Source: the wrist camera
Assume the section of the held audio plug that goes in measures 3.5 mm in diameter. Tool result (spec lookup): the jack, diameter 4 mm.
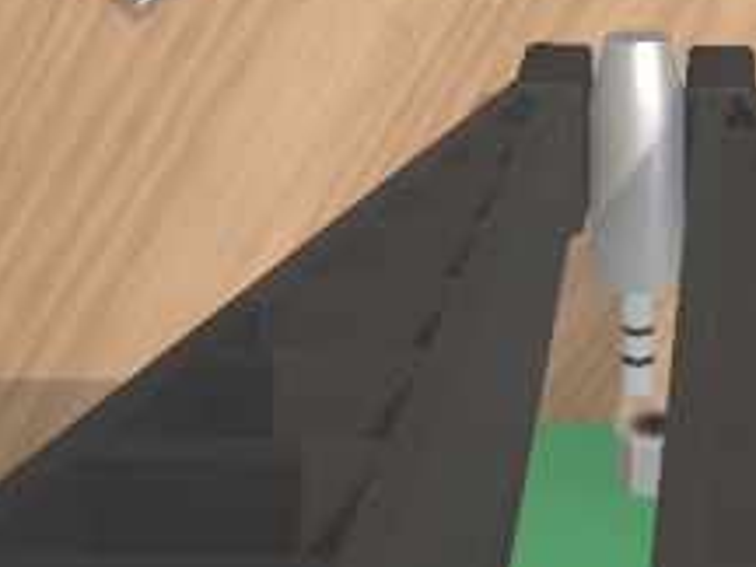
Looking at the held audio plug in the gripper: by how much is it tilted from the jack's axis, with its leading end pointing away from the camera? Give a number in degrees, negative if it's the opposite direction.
-5.7
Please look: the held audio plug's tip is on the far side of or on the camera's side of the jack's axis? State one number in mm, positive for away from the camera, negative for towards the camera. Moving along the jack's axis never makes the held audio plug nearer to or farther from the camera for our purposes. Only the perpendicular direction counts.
-8
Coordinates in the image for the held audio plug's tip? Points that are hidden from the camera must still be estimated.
(639, 395)
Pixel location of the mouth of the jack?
(655, 424)
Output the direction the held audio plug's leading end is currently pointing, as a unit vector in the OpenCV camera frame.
[-0.01, 0.97, 0.24]
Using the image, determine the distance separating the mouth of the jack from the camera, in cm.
21.0 cm
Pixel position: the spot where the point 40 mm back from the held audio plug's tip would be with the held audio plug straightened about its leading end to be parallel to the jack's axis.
(636, 55)
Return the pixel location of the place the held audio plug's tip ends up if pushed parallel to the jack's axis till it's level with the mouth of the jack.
(639, 462)
